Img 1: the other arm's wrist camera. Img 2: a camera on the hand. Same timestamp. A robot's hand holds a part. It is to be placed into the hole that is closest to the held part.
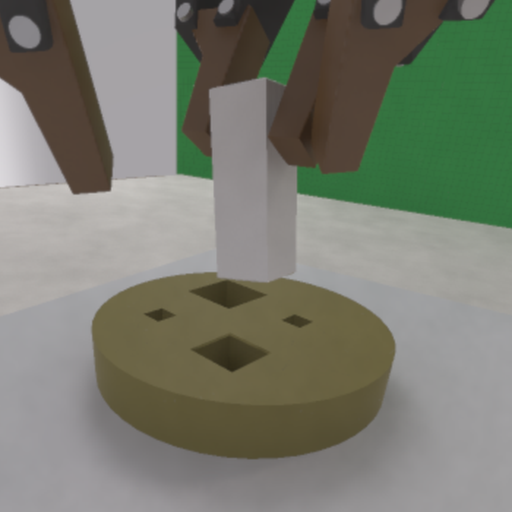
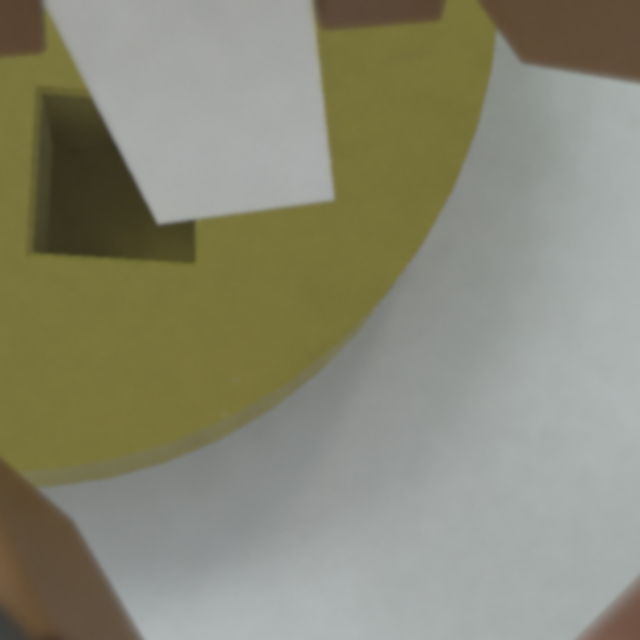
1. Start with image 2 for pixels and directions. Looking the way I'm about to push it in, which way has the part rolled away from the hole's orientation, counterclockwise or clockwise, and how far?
Counterclockwise, 9°.

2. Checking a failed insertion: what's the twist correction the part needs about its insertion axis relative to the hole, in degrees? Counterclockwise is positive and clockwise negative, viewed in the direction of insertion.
-9°

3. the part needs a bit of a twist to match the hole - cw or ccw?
cw

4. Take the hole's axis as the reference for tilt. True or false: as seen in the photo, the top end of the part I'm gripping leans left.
True

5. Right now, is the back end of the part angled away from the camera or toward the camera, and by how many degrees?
Away from the camera, 3 degrees

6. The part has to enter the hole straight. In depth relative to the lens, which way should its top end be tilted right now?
Toward the lens

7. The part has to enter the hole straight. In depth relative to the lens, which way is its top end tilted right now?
Away from the lens

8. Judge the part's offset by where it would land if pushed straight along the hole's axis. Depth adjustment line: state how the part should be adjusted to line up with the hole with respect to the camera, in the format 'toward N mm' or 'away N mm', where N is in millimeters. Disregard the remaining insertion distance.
away 5.0 mm

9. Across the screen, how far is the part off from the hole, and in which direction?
12.7 mm to the right
